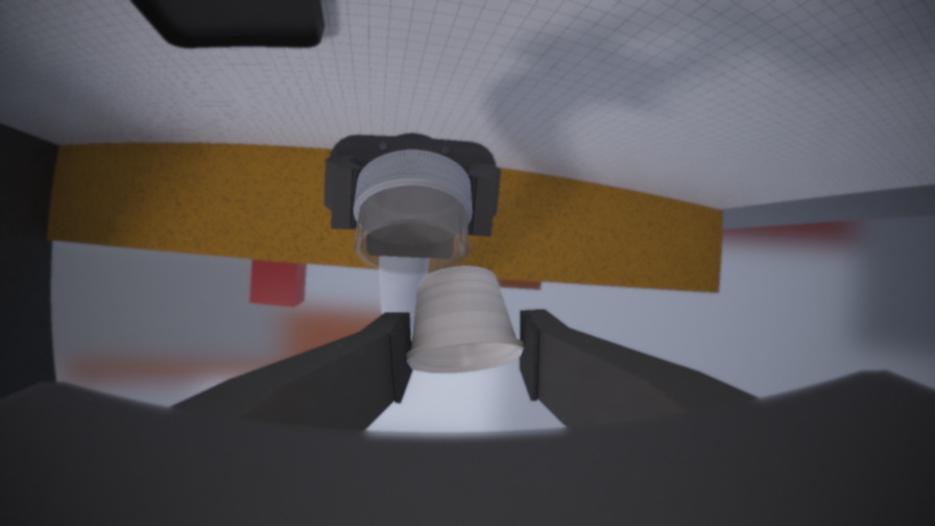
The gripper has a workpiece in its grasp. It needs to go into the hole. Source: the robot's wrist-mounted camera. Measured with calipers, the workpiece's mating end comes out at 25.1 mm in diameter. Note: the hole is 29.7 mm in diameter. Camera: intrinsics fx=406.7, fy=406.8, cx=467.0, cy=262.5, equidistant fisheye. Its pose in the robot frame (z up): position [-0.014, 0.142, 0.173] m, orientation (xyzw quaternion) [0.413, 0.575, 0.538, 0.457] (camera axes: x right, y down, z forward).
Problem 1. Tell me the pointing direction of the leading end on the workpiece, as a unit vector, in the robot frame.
[0.49, -0.06, -0.87]
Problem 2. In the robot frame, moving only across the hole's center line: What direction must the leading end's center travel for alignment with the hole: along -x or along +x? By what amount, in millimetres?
-x, 10.2 mm
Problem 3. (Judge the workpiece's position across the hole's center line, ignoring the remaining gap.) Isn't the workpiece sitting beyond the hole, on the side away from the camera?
Yes
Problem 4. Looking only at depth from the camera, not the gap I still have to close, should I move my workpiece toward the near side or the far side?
Toward the near side.
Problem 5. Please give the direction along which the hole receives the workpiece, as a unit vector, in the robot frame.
[0.47, 0.00, -0.88]
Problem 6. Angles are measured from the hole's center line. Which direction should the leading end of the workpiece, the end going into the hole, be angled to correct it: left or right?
right
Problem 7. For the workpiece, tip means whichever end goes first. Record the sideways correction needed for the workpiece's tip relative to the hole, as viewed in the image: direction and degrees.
Right, 4°
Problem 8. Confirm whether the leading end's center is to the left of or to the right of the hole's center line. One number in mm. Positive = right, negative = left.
+13.8
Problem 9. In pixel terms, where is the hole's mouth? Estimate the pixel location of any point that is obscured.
[411, 250]
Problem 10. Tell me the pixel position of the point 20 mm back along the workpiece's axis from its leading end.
[464, 345]
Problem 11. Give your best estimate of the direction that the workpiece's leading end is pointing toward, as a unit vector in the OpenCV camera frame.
[-0.11, -0.88, 0.46]
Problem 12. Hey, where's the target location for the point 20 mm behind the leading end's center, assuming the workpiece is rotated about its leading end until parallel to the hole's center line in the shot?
[459, 345]
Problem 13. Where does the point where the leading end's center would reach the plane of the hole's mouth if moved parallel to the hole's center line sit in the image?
[456, 272]
